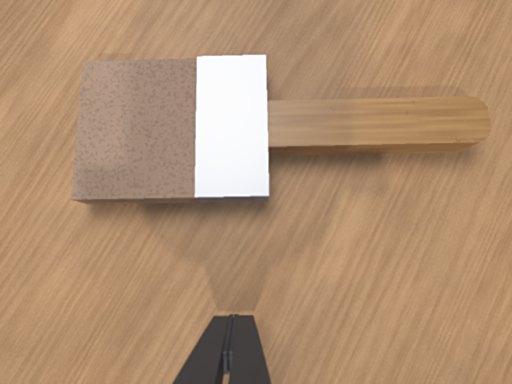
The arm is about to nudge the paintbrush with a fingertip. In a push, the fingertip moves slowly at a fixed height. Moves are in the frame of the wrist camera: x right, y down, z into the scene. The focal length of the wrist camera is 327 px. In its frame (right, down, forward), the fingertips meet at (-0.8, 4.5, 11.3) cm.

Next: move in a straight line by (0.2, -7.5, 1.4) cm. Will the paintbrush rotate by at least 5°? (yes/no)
no

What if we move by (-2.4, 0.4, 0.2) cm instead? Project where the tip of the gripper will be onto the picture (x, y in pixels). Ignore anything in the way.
(165, 331)
